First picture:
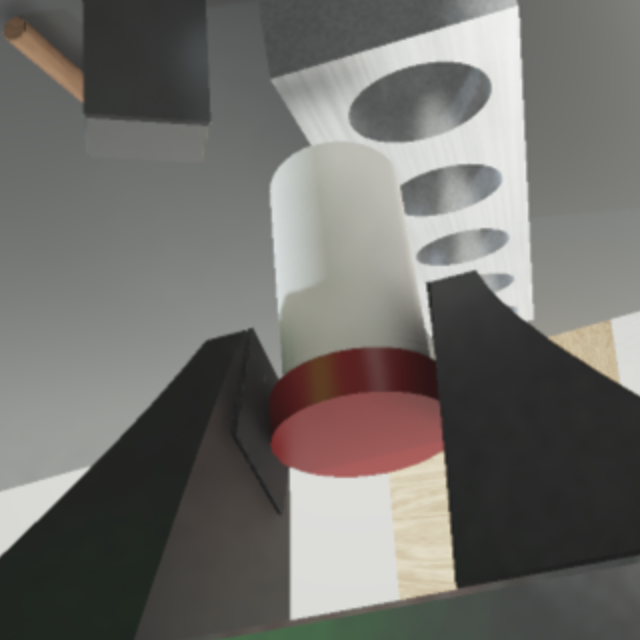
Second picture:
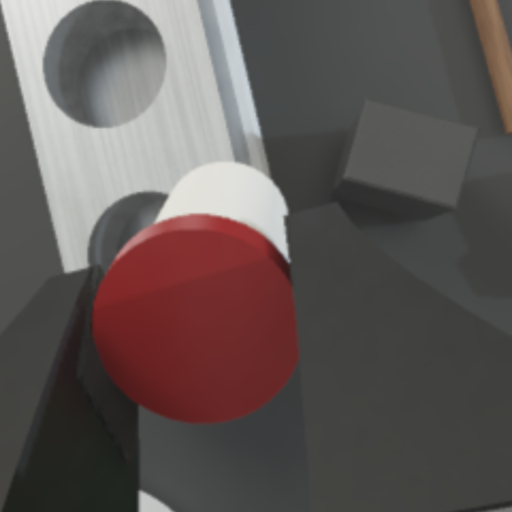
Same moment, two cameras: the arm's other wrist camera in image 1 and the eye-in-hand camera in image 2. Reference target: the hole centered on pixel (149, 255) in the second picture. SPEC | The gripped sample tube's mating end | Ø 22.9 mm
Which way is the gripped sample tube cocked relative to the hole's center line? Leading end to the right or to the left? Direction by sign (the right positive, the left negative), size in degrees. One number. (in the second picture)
-3
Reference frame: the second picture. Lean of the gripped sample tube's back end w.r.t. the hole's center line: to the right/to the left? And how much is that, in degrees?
Right, 3°
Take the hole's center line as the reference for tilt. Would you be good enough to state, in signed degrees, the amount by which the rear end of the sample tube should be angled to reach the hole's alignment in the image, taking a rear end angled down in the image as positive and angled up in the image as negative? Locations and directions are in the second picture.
-18°
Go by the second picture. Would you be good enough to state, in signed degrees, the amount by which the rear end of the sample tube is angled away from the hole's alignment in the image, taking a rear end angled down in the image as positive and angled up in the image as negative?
+18°
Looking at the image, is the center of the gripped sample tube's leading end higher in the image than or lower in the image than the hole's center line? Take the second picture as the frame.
Higher
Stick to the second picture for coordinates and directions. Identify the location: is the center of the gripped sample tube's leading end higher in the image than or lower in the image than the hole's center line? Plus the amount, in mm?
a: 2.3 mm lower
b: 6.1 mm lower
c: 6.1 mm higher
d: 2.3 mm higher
c
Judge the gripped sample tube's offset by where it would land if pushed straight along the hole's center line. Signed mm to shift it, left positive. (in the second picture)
16.8 mm
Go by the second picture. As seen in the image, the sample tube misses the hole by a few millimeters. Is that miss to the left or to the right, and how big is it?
To the right, 16.8 mm
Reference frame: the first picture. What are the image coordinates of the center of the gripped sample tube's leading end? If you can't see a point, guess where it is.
(334, 185)
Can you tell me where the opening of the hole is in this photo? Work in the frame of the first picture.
(419, 105)
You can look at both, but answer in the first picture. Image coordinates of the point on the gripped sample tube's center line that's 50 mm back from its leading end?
(365, 436)
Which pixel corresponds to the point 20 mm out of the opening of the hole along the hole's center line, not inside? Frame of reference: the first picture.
(441, 210)
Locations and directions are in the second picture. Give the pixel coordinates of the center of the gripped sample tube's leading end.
(226, 222)
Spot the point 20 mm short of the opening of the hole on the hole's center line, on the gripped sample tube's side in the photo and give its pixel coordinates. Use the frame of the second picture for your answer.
(122, 255)
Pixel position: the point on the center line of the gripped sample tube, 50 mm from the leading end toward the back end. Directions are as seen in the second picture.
(196, 329)
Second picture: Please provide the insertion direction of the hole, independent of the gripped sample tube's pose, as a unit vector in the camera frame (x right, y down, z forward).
[0.17, -0.04, 0.99]
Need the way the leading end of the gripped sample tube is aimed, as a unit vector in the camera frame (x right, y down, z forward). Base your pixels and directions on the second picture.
[0.10, -0.36, 0.93]
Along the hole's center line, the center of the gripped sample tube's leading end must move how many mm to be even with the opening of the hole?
9.6 mm
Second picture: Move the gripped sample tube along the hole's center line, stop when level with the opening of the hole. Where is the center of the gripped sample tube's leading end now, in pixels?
(233, 224)
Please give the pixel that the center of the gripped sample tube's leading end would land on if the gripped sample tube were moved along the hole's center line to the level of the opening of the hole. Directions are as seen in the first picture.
(325, 137)
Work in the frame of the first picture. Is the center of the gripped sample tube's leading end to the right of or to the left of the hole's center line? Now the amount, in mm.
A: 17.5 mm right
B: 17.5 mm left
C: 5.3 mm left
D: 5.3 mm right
B
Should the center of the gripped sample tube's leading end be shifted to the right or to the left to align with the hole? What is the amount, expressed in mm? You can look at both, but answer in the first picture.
Right, 17.5 mm
